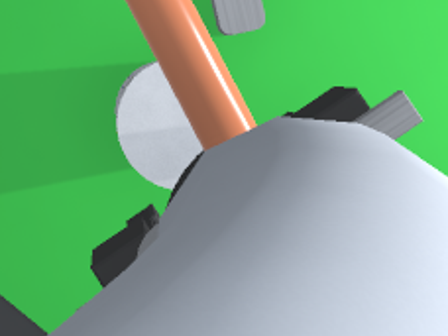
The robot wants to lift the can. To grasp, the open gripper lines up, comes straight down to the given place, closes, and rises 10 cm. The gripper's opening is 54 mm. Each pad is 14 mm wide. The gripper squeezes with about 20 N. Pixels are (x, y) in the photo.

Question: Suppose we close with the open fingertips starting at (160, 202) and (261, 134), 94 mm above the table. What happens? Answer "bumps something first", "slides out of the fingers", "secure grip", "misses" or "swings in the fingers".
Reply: slides out of the fingers
